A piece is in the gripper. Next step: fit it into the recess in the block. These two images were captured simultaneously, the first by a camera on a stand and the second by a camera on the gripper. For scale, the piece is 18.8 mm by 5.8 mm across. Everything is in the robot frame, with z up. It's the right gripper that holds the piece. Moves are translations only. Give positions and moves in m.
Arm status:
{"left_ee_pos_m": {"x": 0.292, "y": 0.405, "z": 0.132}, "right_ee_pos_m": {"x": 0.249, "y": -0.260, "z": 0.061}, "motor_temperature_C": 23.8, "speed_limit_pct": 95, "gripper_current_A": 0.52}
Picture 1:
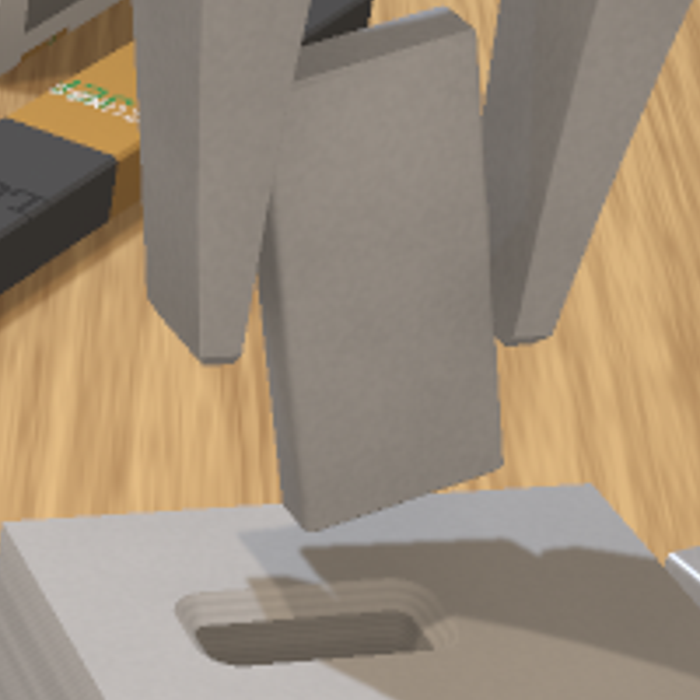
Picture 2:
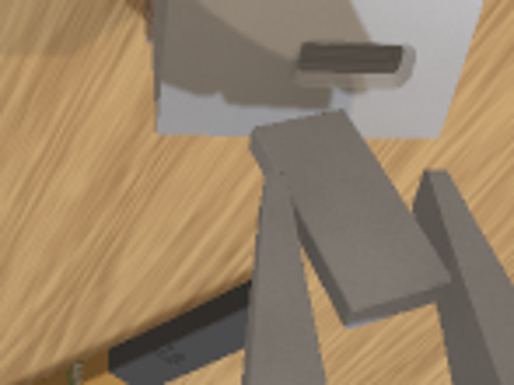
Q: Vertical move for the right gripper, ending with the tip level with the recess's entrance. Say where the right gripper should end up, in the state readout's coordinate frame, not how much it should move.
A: {"x": 0.249, "y": -0.260, "z": 0.055}
